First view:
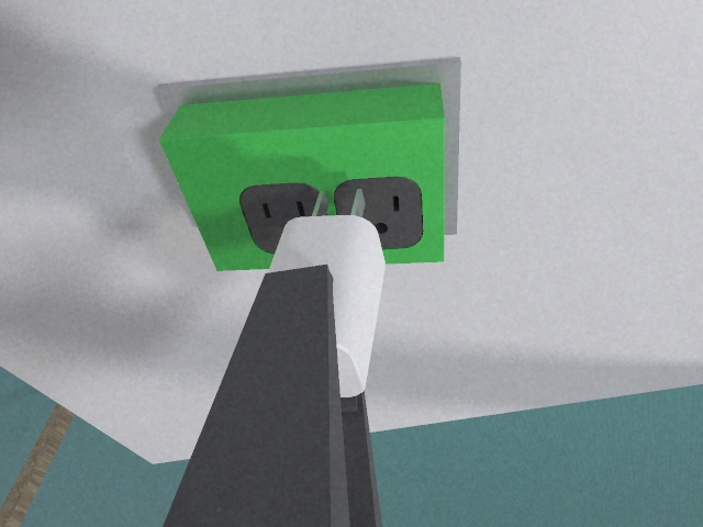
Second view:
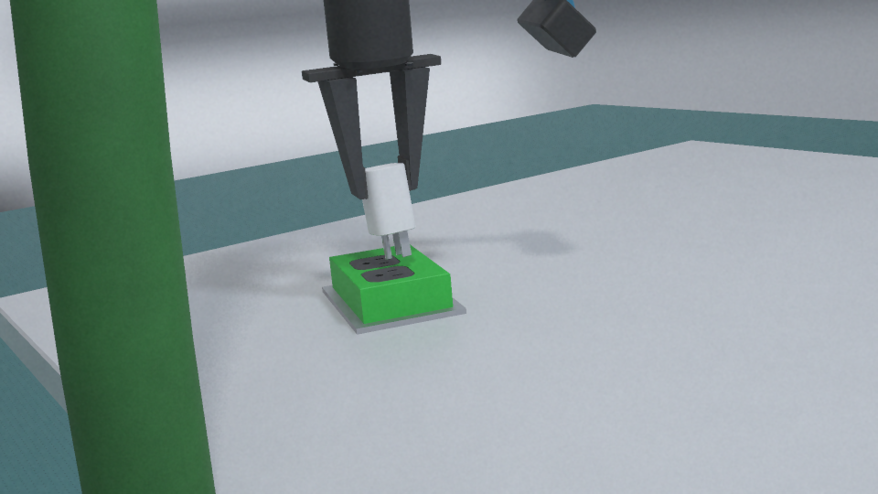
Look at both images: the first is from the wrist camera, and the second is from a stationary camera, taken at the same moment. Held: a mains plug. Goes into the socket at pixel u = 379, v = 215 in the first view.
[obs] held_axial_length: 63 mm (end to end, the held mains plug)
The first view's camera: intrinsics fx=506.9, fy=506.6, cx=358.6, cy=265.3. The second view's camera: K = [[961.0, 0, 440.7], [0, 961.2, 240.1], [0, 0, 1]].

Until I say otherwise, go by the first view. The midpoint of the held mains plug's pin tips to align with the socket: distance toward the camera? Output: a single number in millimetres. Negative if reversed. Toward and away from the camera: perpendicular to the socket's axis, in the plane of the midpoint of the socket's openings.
-8
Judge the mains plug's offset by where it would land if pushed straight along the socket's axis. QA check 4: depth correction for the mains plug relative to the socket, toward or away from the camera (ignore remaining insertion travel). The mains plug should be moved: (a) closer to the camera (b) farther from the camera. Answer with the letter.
b
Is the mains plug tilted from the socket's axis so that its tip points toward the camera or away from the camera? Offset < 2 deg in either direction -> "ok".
Toward
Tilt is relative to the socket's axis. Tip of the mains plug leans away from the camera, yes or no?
No
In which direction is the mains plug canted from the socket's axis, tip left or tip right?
Right
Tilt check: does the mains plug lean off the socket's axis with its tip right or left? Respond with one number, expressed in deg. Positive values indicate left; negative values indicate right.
-5
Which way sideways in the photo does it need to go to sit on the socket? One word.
right
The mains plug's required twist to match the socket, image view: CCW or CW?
CW
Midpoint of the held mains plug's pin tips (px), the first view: (346, 208)
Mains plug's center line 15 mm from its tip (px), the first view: (337, 239)
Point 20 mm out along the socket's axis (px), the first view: (377, 254)
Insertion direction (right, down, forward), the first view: [0.06, -0.71, 0.71]
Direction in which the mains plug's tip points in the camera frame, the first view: [0.16, -0.75, 0.65]
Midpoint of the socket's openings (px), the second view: (387, 273)
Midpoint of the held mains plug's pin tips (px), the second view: (397, 257)
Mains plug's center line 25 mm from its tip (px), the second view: (390, 221)
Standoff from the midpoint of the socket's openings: 8 mm
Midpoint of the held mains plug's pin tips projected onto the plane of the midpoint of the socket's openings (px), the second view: (398, 267)
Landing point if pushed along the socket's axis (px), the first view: (347, 194)
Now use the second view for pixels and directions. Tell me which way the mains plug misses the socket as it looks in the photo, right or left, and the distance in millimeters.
Right, 7 millimeters
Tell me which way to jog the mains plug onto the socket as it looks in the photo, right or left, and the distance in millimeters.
Left, 7 millimeters
